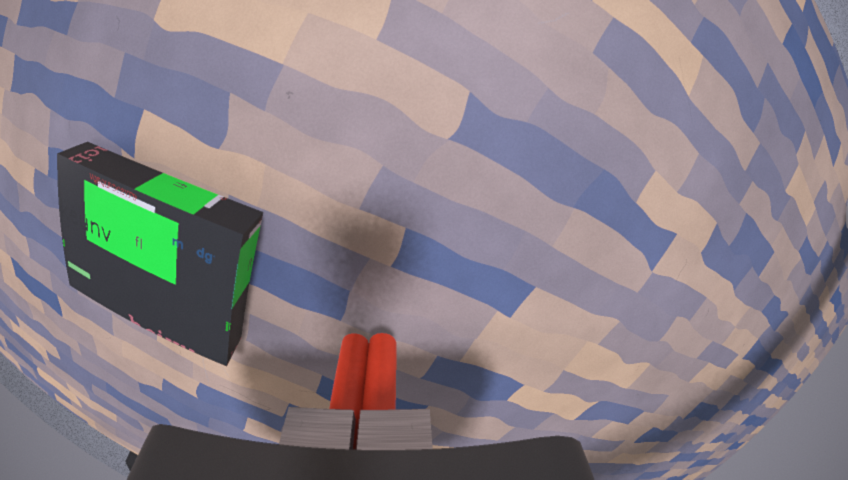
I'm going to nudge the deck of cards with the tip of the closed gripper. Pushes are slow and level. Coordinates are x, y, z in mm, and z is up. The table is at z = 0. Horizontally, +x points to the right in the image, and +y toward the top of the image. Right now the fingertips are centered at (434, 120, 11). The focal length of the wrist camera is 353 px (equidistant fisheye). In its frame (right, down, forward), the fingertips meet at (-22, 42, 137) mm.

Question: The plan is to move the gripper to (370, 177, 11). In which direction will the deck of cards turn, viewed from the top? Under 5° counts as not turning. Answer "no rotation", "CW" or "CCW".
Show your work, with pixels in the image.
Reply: The push goes from (369, 342) to (190, 218).
In the image, it goes mostly left.
The center of mass is at (144, 254).
The push's line passes above the center of mass.
Pushing left, above the center of mass, turns it counterclockwise.
Answer: CCW
